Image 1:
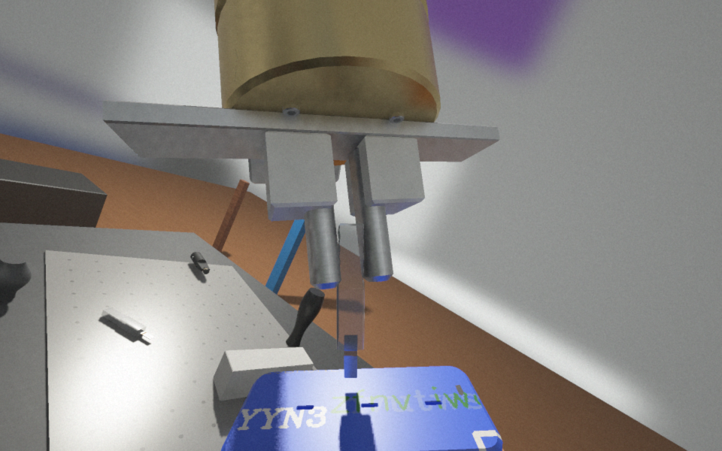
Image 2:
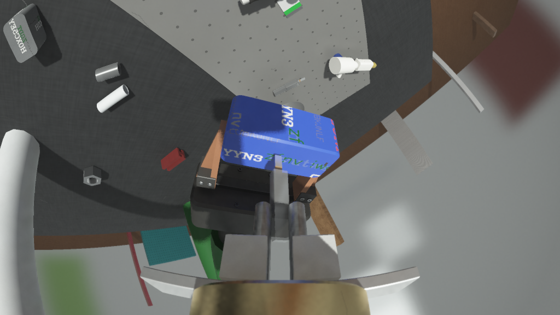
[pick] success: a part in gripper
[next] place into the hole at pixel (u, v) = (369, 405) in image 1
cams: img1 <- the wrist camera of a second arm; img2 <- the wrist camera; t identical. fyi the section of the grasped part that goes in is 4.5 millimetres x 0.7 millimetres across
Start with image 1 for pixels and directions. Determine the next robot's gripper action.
Twist the part 2 degrees counterclockwise, as seen from its tail end. Move the part 6.2 mm right and 9.2 mm towards the camera. Then push it straight in.
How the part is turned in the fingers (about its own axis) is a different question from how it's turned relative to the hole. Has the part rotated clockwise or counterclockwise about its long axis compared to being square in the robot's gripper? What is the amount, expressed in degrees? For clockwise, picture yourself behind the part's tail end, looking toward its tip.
Clockwise, 21 degrees
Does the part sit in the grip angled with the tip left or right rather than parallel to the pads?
Left
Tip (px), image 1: (350, 377)
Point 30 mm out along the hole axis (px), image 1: (368, 318)
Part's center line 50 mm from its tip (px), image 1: (351, 236)
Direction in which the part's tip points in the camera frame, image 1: [-0.01, 0.99, 0.14]
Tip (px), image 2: (278, 155)
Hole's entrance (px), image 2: (282, 160)
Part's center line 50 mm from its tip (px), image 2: (280, 233)
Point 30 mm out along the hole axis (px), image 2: (282, 201)
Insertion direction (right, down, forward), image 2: [0.01, -0.84, 0.54]
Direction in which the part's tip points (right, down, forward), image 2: [-0.03, -0.83, 0.56]
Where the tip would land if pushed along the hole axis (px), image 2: (278, 151)
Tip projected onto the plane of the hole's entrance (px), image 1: (350, 386)
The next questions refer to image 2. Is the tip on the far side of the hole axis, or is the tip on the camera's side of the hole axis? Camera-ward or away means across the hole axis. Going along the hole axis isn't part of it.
Camera's side
